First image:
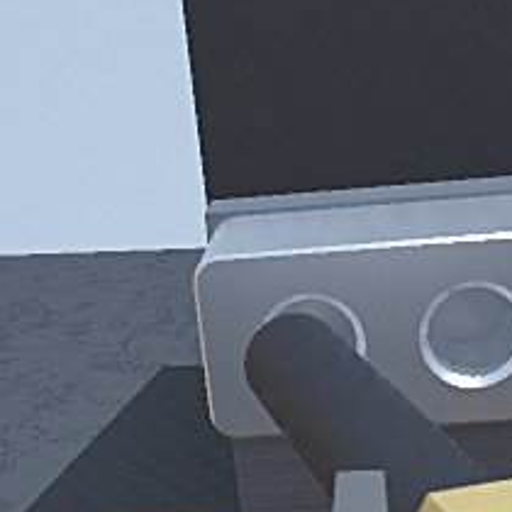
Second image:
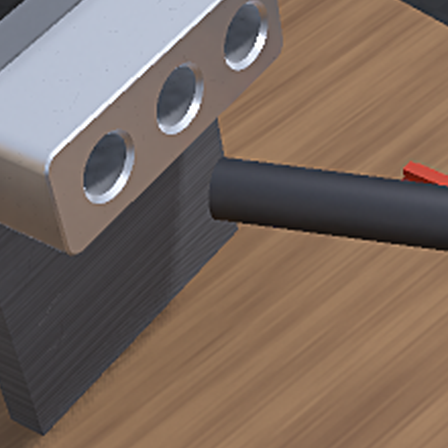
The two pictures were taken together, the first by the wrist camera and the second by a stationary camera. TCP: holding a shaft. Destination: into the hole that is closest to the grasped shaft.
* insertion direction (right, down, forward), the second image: [-0.85, -0.34, 0.40]

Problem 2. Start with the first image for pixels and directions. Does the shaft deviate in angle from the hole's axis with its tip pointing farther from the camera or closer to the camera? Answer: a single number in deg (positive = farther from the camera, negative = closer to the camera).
4
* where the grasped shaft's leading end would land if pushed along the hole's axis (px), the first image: (304, 295)
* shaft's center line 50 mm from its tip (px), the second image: (384, 210)
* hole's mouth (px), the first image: (310, 346)
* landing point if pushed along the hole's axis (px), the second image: (101, 139)
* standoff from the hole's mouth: 44.6 mm

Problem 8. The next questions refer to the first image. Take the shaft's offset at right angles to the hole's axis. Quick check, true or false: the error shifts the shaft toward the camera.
True

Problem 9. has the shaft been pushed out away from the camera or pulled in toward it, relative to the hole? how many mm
pulled in toward the camera, 11.2 mm

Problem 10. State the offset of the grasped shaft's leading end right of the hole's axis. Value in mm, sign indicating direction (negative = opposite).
-3.0
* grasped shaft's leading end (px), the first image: (293, 362)
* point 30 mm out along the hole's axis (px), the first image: (304, 394)

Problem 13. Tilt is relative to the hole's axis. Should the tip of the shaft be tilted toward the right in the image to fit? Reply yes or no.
yes

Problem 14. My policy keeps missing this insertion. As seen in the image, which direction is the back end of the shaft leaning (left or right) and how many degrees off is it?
Right, 18 degrees
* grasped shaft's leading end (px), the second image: (219, 188)
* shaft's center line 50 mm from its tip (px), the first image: (380, 459)
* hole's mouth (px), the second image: (109, 166)
